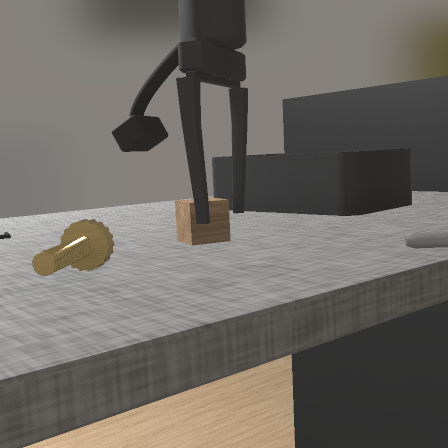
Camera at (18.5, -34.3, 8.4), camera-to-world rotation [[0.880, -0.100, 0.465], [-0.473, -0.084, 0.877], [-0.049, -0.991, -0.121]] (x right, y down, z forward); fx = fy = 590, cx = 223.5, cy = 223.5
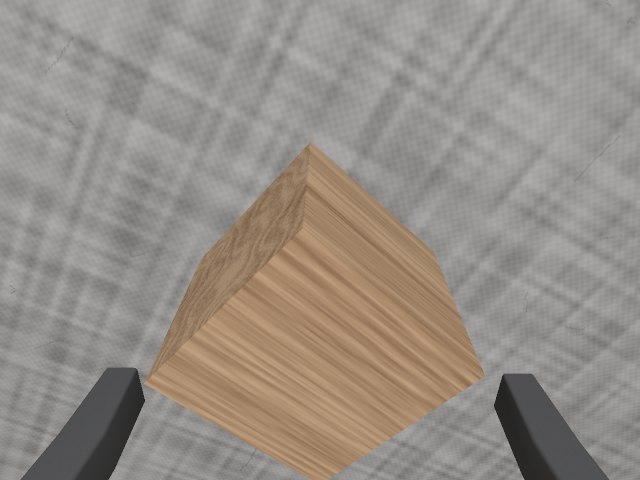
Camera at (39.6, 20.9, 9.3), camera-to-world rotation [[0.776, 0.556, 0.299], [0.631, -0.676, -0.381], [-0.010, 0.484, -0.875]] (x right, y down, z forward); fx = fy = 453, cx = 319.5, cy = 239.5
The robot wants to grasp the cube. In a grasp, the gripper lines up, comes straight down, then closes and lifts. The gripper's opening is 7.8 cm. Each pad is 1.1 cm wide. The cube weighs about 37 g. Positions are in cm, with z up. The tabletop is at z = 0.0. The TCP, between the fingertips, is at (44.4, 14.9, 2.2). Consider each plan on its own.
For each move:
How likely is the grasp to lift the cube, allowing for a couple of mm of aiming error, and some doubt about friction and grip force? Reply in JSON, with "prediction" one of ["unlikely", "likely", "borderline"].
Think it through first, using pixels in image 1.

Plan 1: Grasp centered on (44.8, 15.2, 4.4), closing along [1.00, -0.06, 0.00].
Open fingertips: (185, 197) and (259, 191)
Their height above the table: 4.4 cm
Way in: clear.
Between the pads: nothing. They close 0.5 cm short of it.
Answer: {"prediction": "unlikely"}

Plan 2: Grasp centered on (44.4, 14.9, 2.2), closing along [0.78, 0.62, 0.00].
Open fingertips: (204, 223) and (237, 213)
Their height above the table: 2.2 cm
Way in: clear.
The fingers overlap it by 1.7 cm from their tips.
They meet a corner or a slope.
That's too steep for friction to hold.
Answer: {"prediction": "unlikely"}
